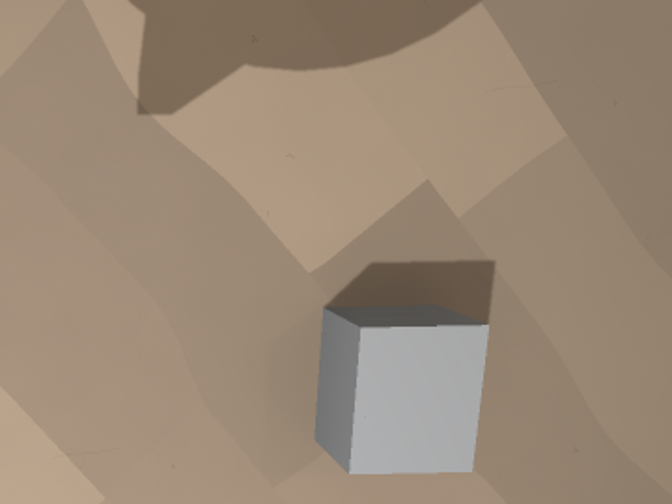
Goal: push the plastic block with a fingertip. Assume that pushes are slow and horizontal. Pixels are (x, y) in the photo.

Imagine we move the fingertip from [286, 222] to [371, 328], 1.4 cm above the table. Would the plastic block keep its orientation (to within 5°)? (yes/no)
yes
